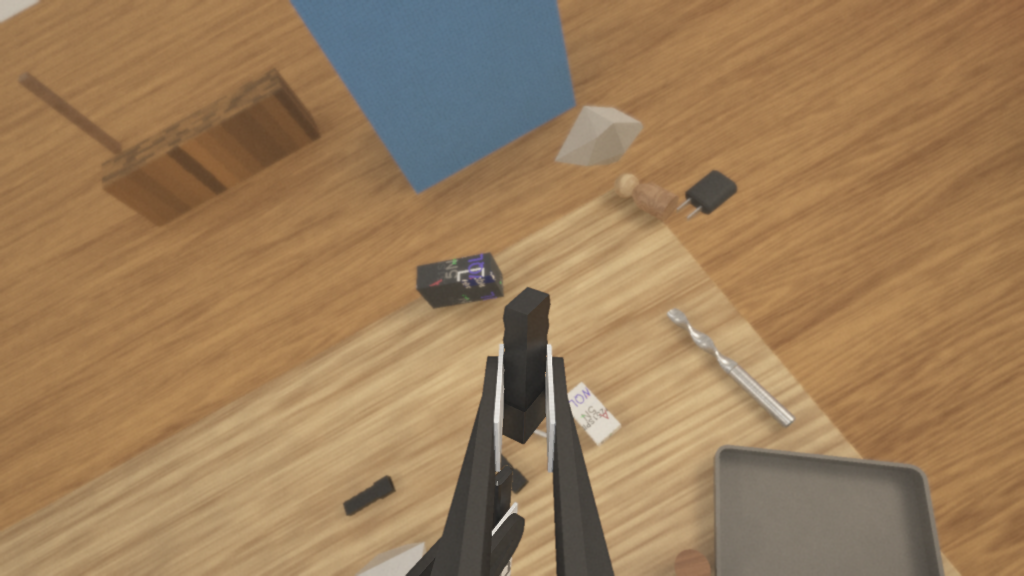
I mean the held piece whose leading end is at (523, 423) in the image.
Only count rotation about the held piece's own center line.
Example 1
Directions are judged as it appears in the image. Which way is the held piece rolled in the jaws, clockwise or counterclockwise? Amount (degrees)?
clockwise, 30.3°

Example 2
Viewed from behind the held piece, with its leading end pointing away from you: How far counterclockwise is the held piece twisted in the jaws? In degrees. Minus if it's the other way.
-30.3

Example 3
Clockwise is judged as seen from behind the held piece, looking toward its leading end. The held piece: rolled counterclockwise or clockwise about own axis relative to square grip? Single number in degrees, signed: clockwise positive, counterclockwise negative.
30.3

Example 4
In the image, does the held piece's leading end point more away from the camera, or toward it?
away
